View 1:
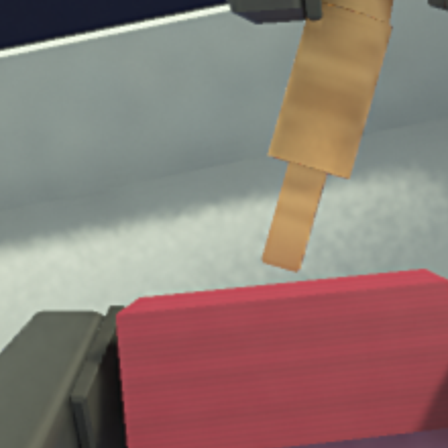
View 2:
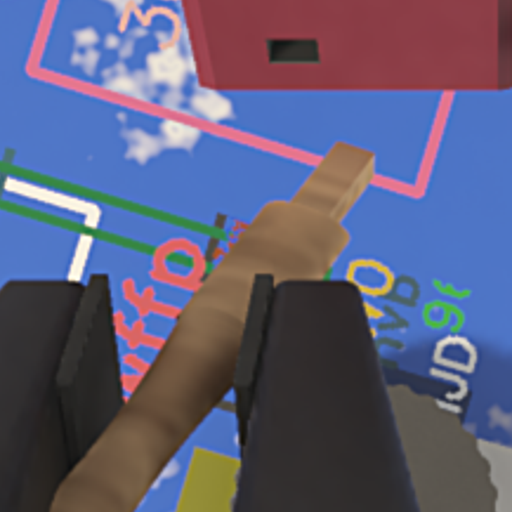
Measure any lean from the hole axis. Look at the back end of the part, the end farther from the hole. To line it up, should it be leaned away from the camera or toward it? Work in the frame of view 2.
Away
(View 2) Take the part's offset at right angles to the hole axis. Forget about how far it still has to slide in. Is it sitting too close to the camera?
No
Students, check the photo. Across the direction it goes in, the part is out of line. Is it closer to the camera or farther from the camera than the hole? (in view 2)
Farther
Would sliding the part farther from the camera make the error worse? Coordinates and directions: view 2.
Yes
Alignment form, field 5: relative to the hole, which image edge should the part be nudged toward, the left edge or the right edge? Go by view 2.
Left edge
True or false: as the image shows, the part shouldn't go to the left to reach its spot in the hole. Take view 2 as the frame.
False
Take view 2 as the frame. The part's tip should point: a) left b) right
a
